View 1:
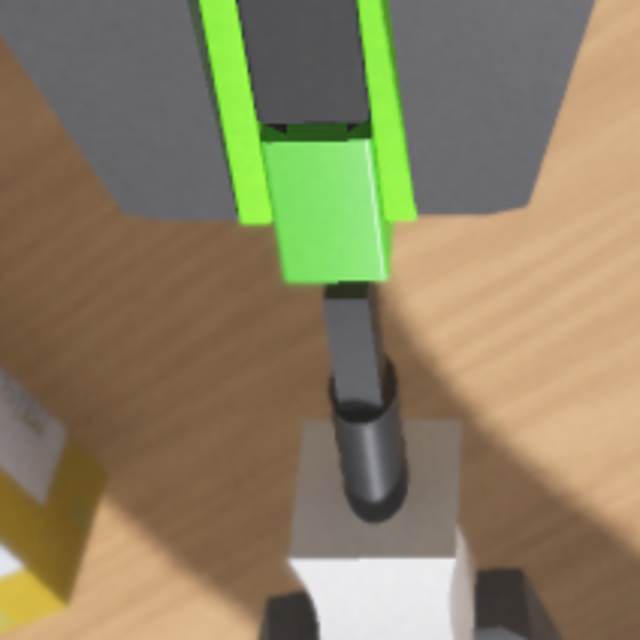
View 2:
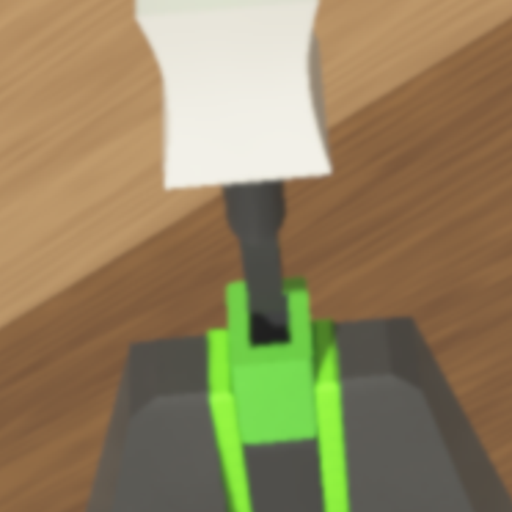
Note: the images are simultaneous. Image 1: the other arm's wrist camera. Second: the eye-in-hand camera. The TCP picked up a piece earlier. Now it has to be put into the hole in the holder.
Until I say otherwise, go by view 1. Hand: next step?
It's lined up and straight, so guide it straight in.

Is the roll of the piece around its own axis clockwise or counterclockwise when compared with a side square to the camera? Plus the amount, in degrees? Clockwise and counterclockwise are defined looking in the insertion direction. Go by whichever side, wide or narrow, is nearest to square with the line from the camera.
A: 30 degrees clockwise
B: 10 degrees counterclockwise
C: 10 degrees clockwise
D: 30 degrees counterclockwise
B
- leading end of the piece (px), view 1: [347, 275]
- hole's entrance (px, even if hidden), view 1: [340, 234]
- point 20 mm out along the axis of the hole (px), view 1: [366, 418]
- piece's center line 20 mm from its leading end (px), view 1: [372, 451]
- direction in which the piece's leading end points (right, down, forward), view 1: [-0.05, -0.73, -0.69]
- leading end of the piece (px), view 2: [265, 290]
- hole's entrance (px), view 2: [268, 320]
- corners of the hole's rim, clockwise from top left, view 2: [246, 297], [288, 293], [291, 344], [248, 348]
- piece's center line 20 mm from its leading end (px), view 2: [248, 148]
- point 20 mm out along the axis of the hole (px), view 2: [253, 184]
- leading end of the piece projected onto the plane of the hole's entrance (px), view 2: [268, 318]
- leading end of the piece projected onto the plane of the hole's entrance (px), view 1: [341, 232]
